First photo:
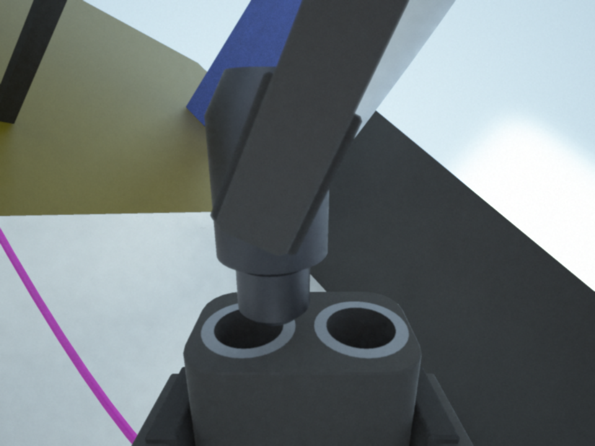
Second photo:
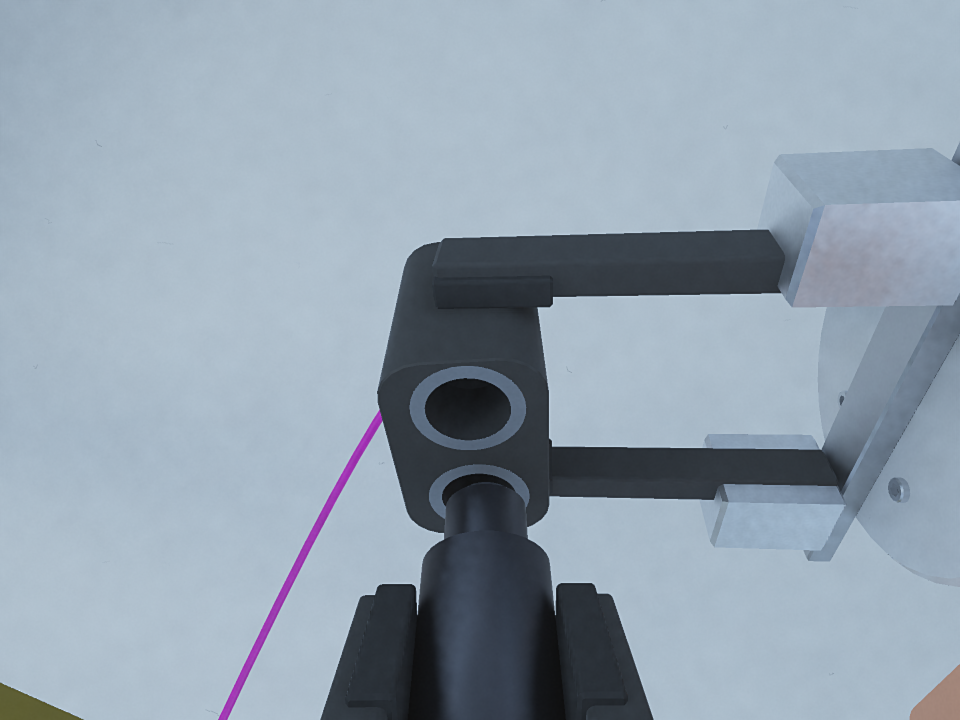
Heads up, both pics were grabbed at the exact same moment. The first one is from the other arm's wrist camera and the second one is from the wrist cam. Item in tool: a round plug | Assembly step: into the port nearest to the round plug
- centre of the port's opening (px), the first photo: [249, 326]
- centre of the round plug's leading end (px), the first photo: [274, 311]
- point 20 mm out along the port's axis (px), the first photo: [244, 241]
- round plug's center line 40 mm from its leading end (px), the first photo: [268, 109]
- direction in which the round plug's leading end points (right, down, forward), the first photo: [0.00, 0.94, 0.33]
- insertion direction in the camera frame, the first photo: [0.00, 0.94, 0.33]
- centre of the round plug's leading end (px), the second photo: [485, 499]
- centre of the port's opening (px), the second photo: [479, 497]
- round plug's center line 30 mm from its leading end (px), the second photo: [486, 668]
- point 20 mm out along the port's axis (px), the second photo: [478, 592]
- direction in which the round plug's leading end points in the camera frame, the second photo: [-0.01, -0.63, 0.77]
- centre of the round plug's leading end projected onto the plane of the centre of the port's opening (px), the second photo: [485, 478]
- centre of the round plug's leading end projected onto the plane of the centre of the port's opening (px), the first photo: [275, 331]

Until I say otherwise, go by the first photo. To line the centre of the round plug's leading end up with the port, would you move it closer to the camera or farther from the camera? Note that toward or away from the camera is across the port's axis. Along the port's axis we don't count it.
farther

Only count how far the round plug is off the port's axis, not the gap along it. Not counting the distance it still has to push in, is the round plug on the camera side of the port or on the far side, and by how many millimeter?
On the camera side, 2.5 mm.

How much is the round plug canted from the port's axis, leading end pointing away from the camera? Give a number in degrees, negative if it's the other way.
0

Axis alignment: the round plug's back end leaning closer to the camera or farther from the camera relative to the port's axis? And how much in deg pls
0°

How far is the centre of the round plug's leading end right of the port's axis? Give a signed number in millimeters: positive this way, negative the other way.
+5.5

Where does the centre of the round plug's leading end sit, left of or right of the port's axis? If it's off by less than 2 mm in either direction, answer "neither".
right
